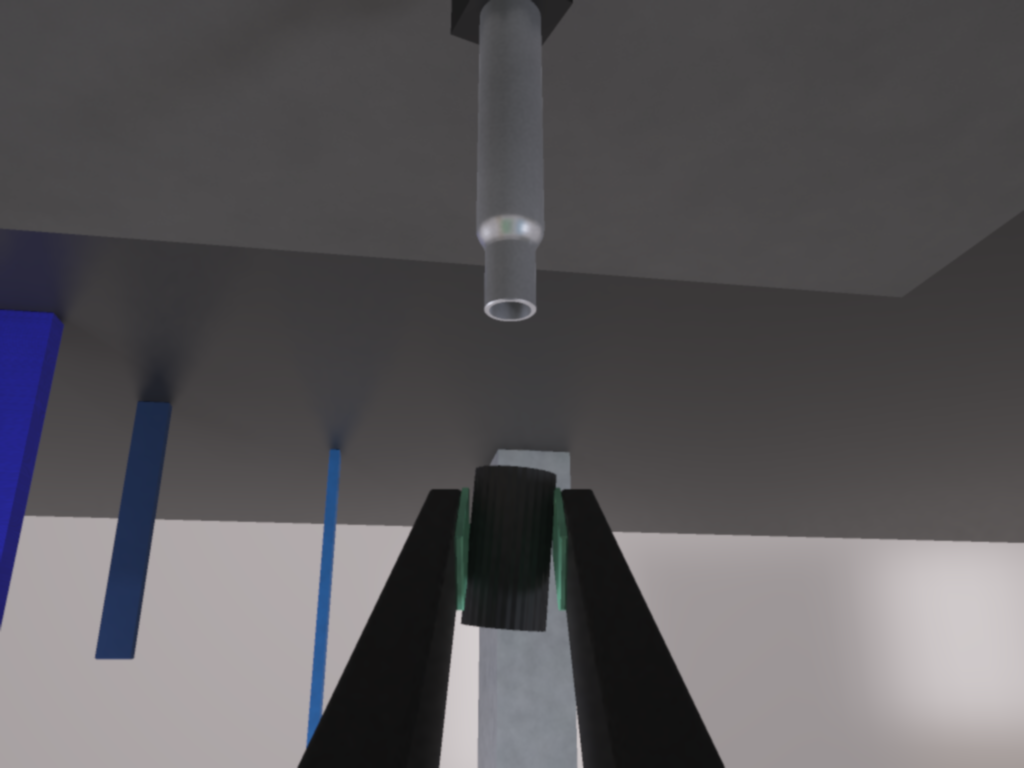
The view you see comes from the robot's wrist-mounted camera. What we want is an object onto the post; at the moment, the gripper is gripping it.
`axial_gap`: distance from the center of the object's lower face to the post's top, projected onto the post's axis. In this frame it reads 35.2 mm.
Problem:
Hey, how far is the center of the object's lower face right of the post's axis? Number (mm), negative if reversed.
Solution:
+1.2
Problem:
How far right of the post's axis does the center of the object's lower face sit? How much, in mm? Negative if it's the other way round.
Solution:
+1.2
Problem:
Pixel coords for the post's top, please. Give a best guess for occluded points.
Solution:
(510, 310)
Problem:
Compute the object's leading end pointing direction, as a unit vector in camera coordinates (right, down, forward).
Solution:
[0.08, -0.96, 0.25]
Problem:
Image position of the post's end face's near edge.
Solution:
(510, 299)
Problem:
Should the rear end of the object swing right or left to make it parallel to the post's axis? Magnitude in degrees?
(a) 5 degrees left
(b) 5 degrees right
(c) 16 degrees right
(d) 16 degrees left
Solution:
b
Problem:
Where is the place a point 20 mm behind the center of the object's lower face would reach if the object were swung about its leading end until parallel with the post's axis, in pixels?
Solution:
(516, 570)
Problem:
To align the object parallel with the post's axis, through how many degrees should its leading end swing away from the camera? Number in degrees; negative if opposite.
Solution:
+5
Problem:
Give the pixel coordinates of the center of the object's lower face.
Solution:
(516, 472)
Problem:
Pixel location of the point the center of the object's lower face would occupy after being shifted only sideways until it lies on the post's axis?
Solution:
(510, 468)
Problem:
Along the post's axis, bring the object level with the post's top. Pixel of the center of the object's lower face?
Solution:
(515, 317)
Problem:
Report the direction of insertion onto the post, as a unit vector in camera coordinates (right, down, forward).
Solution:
[0.00, -0.94, 0.34]
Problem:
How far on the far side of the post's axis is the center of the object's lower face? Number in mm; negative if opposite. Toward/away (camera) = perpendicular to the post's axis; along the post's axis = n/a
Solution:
+3.3
